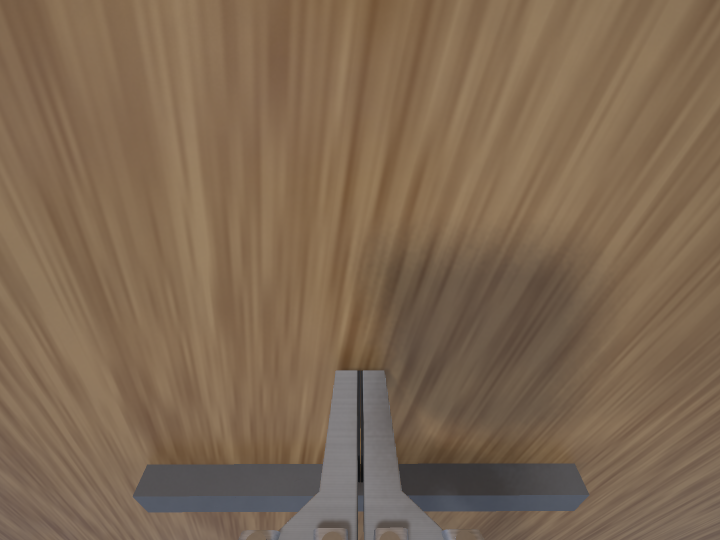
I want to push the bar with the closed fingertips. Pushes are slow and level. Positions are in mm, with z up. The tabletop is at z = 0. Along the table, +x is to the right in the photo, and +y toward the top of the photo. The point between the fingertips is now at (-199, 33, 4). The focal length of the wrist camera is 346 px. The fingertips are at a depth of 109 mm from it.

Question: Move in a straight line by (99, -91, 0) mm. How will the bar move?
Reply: It slides, and turns clockwise by about 15° (seen from above).

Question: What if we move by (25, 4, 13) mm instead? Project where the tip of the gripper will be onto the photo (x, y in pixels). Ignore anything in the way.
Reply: (451, 417)
